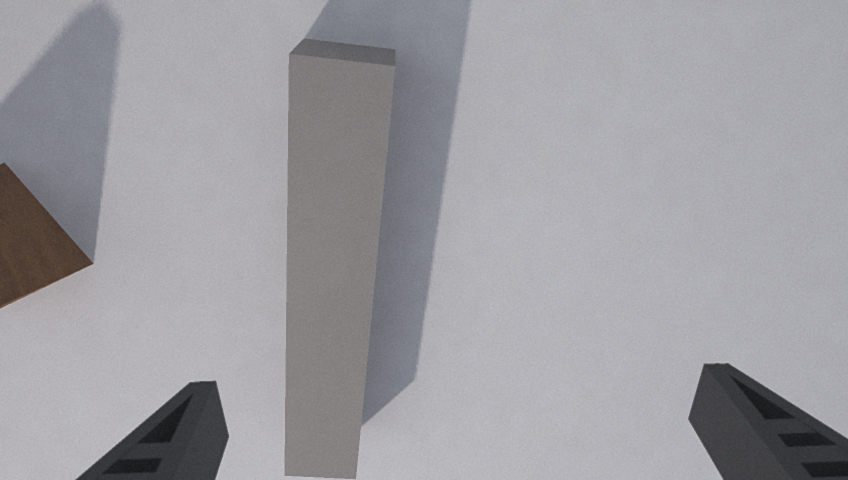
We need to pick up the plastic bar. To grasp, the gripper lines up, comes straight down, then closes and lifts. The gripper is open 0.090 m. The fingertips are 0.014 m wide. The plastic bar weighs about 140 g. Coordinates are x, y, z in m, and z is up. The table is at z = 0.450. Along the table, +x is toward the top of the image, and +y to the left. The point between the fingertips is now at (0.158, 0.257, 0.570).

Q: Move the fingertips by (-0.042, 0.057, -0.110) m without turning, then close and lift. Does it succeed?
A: Yes

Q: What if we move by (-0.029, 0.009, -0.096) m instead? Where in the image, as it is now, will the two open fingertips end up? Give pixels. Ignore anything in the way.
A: (284, 275) and (531, 268)
